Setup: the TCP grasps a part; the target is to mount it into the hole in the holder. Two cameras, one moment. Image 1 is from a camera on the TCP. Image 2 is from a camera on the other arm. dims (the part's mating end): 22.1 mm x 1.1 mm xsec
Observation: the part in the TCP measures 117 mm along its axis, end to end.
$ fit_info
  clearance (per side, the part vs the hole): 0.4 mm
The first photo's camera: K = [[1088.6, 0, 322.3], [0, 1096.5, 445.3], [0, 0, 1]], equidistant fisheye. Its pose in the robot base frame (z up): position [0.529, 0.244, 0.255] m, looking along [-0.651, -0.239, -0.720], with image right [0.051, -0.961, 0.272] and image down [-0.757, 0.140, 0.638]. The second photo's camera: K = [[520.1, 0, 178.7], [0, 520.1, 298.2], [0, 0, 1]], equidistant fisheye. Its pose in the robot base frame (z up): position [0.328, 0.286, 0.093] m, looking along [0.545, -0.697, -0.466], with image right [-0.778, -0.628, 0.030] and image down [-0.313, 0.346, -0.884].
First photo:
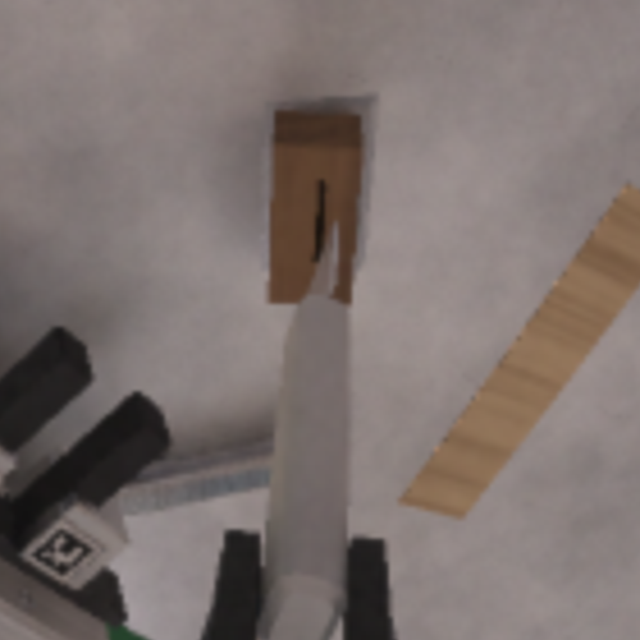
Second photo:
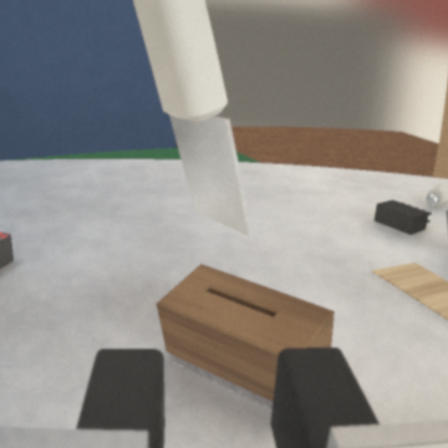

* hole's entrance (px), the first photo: [320, 222]
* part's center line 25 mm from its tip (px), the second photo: [201, 134]
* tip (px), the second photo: [221, 223]
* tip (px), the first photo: [320, 261]
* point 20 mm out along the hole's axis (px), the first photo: [321, 263]
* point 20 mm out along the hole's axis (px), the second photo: [235, 241]
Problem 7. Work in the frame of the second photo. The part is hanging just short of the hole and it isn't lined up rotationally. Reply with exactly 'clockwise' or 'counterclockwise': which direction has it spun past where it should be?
clockwise
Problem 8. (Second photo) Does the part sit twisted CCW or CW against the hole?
It sits twisted 15° CW.
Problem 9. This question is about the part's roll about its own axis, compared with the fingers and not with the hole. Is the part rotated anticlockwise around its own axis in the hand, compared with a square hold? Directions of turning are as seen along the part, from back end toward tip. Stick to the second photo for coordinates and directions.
no
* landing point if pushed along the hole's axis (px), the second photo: [229, 297]
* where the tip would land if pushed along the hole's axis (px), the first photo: [319, 210]
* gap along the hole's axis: 25 mm
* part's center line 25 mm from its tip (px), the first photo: [317, 312]
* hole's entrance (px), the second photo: [239, 300]
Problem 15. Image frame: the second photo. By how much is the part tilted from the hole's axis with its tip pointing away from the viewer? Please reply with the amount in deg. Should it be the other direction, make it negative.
-1
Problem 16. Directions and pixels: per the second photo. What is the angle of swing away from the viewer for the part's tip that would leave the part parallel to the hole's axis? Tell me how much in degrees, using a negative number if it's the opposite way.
+1
